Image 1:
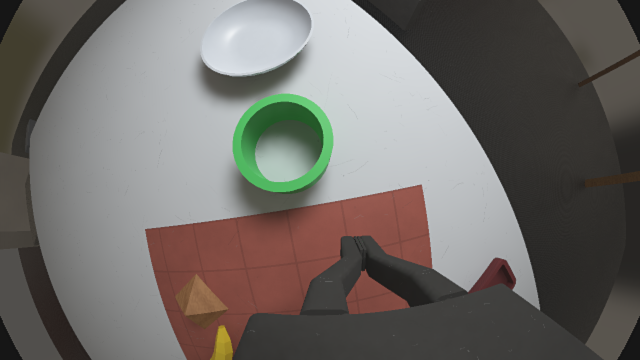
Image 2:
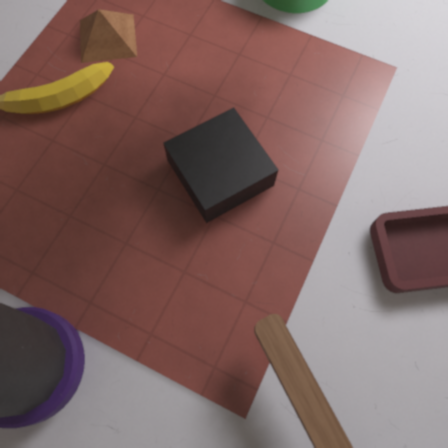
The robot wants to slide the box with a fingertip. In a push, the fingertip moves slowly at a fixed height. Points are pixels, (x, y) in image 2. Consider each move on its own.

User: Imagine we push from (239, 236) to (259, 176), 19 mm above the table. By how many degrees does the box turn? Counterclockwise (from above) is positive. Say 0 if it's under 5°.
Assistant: 24

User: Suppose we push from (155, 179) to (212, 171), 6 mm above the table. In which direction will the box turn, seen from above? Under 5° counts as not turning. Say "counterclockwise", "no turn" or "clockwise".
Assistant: no turn

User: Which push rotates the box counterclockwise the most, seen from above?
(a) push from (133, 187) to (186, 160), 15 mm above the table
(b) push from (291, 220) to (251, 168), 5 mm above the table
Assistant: (b)

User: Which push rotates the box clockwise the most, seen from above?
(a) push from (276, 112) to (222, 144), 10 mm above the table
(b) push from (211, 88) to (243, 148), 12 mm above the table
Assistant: (b)

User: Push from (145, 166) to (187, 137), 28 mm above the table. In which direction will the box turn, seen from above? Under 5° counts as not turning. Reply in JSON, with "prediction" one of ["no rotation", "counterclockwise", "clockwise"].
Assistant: {"prediction": "clockwise"}

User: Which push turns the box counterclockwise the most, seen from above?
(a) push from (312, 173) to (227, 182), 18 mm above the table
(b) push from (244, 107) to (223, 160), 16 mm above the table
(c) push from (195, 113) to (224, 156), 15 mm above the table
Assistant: (b)

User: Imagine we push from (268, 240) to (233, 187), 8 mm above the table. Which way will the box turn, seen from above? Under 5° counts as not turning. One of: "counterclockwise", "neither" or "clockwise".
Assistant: neither
